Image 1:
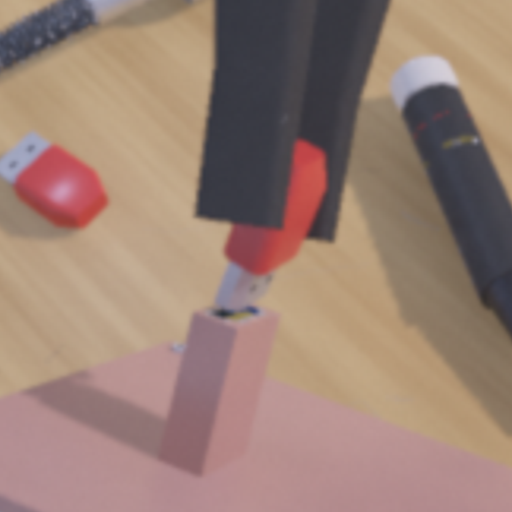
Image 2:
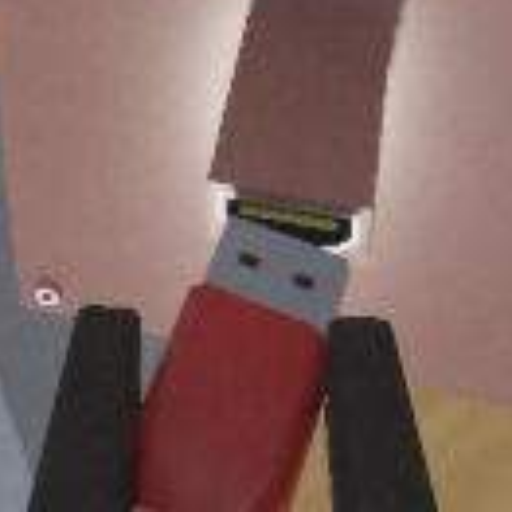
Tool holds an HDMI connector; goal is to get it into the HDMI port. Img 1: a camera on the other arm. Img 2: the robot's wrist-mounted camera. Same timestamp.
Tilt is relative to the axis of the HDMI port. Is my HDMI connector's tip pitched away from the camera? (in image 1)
Yes.

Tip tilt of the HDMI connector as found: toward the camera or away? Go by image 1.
As found, the tip is tilted 15° away from the camera.

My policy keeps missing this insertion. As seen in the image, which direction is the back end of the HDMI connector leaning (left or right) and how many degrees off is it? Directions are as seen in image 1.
Right, 6 degrees
